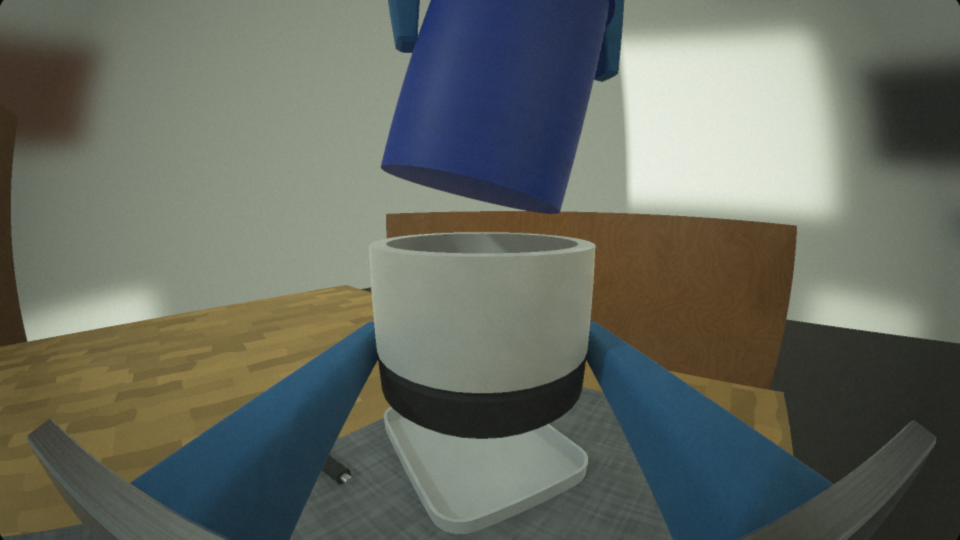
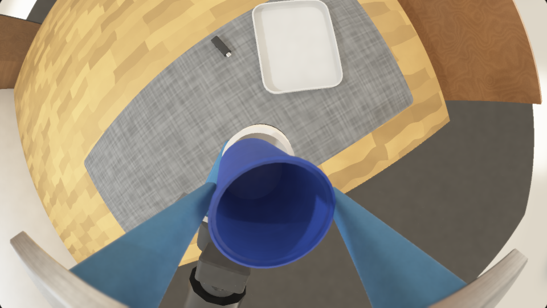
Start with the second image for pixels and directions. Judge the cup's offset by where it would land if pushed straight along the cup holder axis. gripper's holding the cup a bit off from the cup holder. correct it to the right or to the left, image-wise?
to the right
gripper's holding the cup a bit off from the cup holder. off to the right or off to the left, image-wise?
to the left
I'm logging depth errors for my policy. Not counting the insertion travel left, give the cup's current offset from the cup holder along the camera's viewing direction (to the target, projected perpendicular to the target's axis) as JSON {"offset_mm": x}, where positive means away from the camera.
{"offset_mm": 1.2}
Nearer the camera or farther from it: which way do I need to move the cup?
Nearer the camera.
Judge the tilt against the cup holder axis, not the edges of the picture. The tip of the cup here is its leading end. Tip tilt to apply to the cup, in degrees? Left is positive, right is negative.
-14°
